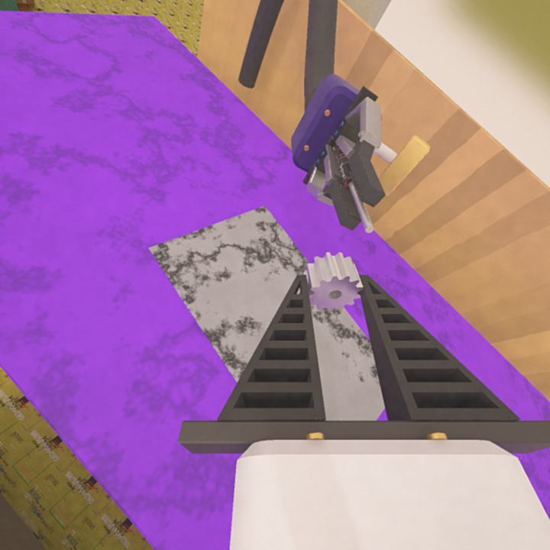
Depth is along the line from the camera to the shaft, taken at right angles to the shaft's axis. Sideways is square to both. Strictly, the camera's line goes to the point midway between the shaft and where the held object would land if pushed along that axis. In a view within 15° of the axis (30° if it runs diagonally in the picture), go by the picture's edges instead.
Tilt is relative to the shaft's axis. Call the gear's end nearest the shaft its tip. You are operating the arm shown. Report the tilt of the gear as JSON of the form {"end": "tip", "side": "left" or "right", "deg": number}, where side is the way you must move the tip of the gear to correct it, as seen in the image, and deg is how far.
{"end": "tip", "side": "right", "deg": 3.3}

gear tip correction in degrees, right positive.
3.3

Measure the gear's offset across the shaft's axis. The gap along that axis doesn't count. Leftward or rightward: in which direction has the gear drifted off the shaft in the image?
Leftward

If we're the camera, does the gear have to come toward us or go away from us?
away from us
